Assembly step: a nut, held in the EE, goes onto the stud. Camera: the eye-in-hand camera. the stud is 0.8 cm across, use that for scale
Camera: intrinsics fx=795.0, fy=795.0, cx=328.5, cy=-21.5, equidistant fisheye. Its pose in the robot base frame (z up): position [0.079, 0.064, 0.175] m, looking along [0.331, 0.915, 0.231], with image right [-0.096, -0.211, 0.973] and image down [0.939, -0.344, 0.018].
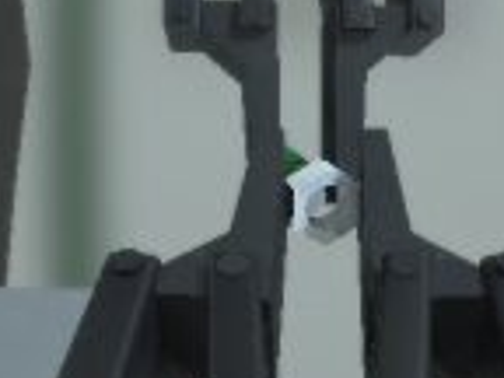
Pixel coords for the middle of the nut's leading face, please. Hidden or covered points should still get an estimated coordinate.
(316, 196)

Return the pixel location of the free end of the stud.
(306, 197)

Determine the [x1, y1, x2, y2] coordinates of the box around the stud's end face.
[287, 178, 325, 215]

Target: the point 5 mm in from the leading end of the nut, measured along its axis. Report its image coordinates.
(325, 204)

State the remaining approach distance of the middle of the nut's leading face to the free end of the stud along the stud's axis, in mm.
Can't tell exactly from nearly end-on: roughly 4 to 21 mm. A look from the side would help.

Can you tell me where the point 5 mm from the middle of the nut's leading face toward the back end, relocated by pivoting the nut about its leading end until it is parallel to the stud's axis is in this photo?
(320, 200)

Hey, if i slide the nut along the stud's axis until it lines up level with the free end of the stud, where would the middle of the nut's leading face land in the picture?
(307, 186)

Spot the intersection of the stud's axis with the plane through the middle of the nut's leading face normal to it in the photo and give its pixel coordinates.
(315, 208)

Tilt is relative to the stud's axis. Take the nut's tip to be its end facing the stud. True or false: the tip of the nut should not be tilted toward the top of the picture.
True

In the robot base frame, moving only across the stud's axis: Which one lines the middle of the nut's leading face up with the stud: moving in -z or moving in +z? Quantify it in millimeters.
0 mm

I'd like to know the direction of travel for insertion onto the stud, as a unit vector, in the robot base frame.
[0.46, 0.88, 0.09]

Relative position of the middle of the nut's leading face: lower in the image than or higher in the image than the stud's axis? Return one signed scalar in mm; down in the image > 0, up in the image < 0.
-2

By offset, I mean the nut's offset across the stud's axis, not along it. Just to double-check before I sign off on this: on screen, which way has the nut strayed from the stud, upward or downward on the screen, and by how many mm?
Upward, 2 mm
